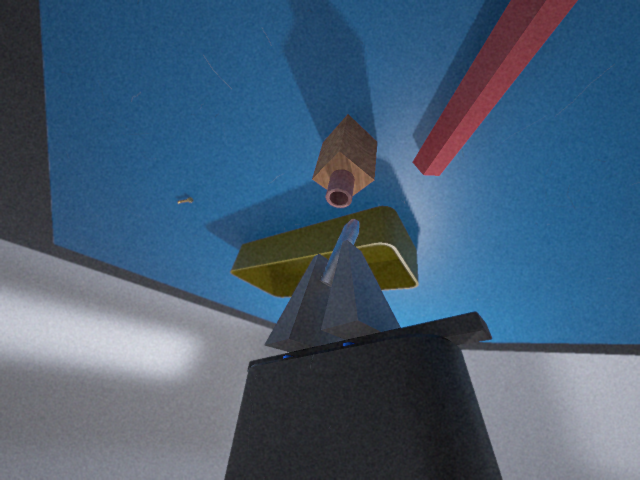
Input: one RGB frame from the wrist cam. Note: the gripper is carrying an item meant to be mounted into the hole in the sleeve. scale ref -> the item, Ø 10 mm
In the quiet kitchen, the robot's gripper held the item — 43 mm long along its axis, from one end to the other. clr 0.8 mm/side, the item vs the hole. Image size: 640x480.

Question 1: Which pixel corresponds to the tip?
(355, 221)
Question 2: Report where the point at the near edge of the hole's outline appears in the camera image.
(339, 192)
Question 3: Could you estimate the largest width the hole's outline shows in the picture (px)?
19
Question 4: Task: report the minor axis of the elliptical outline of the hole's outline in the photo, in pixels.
13
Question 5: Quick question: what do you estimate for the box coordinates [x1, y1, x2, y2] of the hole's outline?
[329, 192, 348, 205]
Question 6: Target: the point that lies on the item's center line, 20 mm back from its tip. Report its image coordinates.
(342, 249)
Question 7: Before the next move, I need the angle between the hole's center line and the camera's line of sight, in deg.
46.4
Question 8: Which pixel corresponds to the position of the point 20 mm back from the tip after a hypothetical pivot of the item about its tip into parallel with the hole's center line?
(351, 248)
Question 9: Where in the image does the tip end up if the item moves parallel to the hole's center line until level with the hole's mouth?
(356, 213)
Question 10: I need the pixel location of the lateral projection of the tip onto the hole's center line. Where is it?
(337, 207)
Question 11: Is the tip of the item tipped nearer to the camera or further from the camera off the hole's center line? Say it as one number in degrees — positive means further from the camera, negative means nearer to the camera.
-13.5
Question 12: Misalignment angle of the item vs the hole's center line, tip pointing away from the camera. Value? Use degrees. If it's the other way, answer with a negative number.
-13.5
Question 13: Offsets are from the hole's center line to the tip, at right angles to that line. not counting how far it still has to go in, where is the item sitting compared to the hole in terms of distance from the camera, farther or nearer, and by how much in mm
farther, 10.6 mm
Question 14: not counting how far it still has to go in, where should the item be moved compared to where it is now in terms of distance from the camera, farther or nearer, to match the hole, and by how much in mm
nearer, 10.6 mm
